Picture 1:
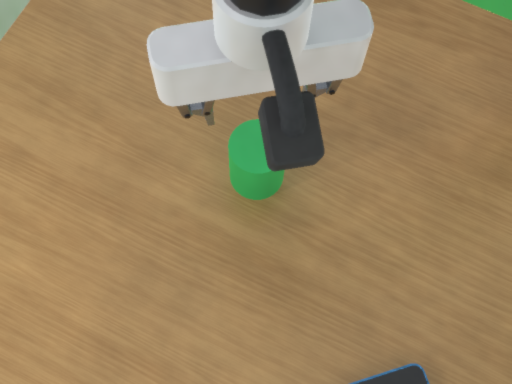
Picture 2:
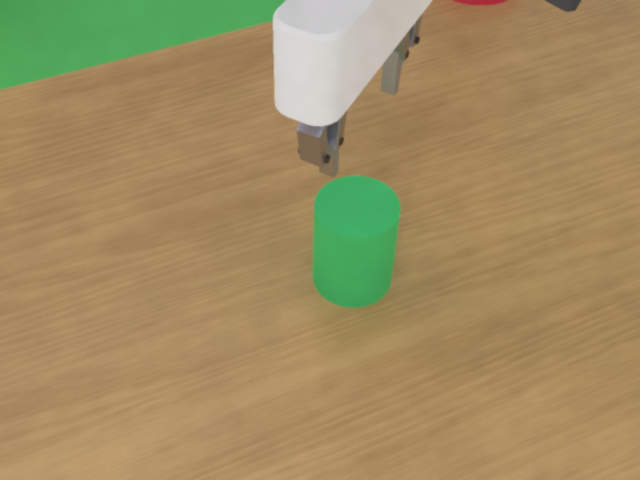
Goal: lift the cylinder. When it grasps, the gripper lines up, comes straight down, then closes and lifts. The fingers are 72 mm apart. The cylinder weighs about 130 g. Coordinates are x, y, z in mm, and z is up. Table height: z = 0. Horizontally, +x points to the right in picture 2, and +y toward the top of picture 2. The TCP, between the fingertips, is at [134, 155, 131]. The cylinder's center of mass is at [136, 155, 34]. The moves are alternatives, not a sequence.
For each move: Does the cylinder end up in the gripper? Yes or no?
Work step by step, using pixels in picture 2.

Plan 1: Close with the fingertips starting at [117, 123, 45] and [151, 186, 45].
Open fingertips: [326, 270] and [377, 195]
Their height above the table: 45 mm
Way in: clear.
The fingers overlap it by 23 mm from their tips.
Width at the pads: 52 mm
Once gripped, the pads press on it head-on.
Weight: about 130 g
Center of mass: [354, 242], 1 mm horizontally from the middle of where it's gripped
The pads can hold that.
Answer: Yes

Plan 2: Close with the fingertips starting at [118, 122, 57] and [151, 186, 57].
Open fingertips: [328, 258] and [379, 183]
Their height above the table: 57 mm
Way in: clear.
The fingers overlap it by 11 mm from their tips.
Width at the pads: 52 mm
Once gripped, the pads press on it head-on.
Weight: about 130 g
Center of mass: [354, 242], 1 mm horizontally from the middle of where it's gripped
The pads can hold that.
Answer: Yes

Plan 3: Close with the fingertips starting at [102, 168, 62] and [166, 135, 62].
Open fingertips: [302, 196] and [408, 237]
Their height above the table: 62 mm
Way in: clear.
The fingers overlap it by 6 mm from their tips.
Width at the pads: 52 mm
Once gripped, the pads press on it head-on.
Weight: about 130 g
Center of mass: [354, 242], 4 mm horizontally from the middle of where it's gripped
The pads can hold that.
Answer: Yes
